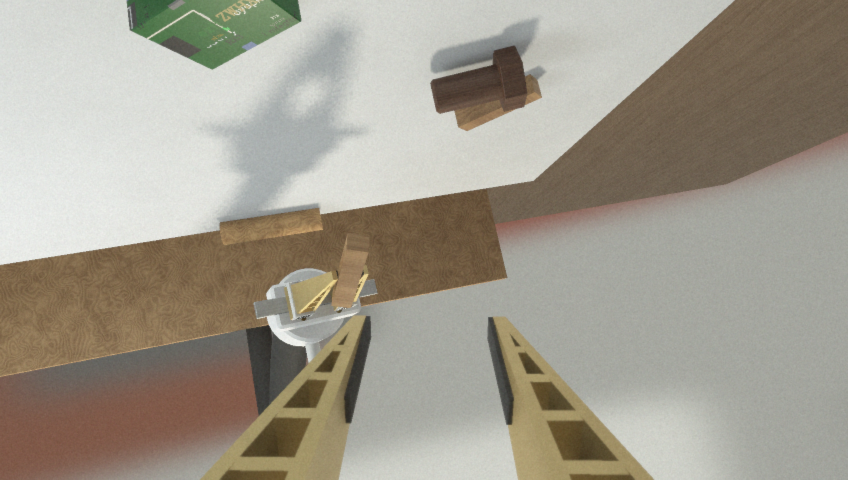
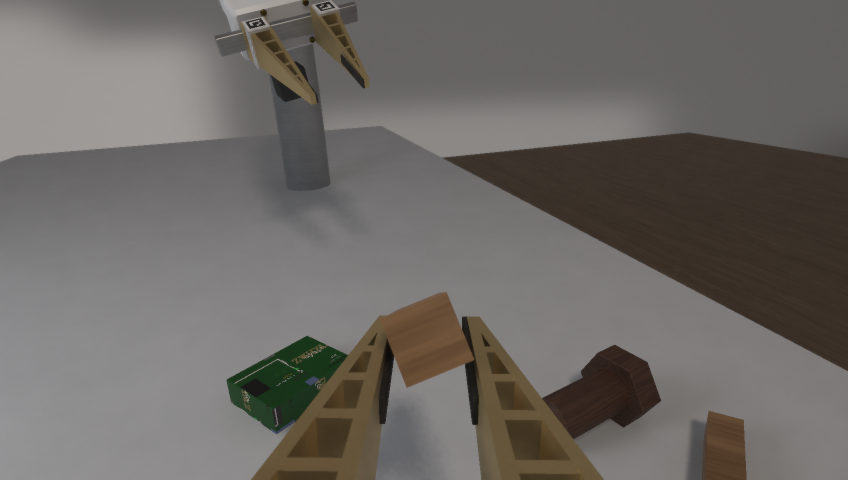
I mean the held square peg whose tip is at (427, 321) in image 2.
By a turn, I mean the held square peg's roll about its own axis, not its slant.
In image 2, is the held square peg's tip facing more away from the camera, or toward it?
away

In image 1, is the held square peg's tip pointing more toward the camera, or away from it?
toward

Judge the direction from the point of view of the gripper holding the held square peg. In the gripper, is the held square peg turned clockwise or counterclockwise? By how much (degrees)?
counterclockwise, 23°
